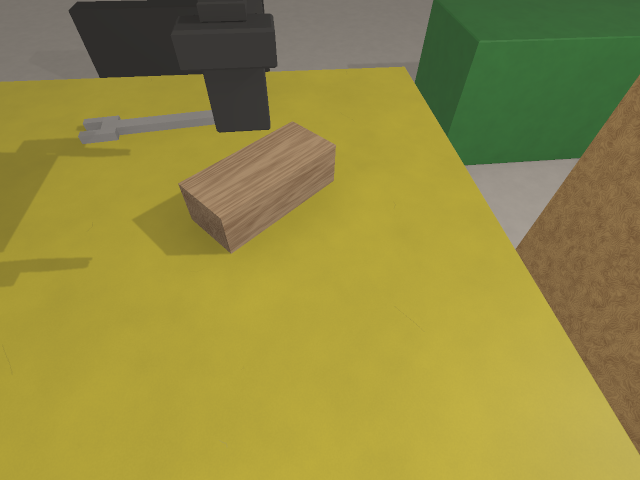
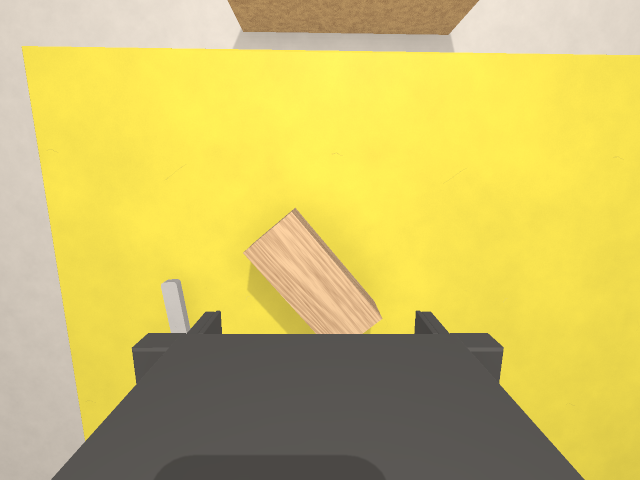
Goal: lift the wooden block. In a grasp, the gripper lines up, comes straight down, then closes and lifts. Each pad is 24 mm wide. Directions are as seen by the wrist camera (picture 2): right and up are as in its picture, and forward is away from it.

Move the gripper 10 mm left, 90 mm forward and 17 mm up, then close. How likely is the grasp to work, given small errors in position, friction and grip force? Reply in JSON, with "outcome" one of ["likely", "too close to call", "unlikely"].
{"outcome": "too close to call"}
